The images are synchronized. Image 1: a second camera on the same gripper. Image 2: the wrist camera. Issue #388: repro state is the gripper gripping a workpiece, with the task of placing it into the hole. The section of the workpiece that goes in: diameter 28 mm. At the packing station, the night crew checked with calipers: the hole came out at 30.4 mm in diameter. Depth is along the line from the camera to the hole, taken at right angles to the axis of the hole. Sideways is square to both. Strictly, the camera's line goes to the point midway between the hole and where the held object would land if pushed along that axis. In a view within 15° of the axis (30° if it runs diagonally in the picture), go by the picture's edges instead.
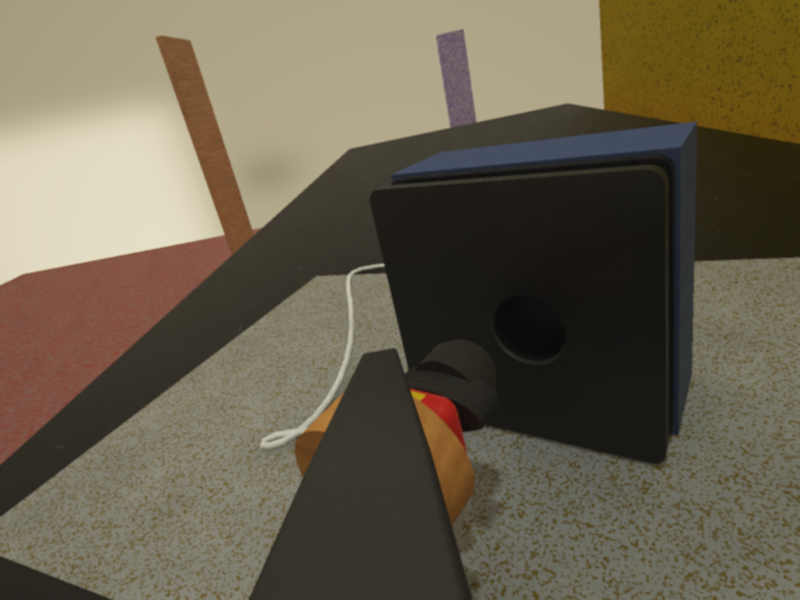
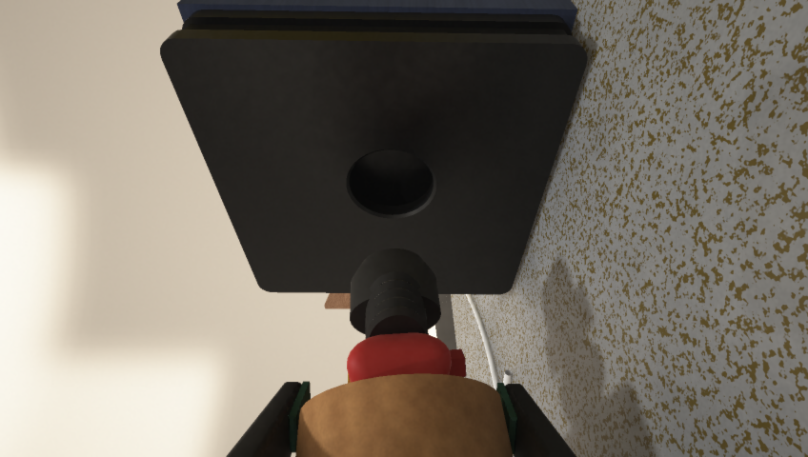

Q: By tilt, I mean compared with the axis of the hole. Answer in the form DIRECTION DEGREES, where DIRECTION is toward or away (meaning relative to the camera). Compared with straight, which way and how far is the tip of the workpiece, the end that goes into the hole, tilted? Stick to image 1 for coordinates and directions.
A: toward 5
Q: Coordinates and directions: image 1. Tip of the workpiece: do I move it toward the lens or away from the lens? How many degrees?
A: Away from the lens, 5°
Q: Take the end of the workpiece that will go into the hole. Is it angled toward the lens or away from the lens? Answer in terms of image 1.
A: Toward the lens
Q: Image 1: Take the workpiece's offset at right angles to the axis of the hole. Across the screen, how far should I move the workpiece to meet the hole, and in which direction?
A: 9.6 mm to the right
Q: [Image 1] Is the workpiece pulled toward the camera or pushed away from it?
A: pushed
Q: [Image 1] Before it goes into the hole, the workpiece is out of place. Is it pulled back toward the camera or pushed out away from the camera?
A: Pushed out
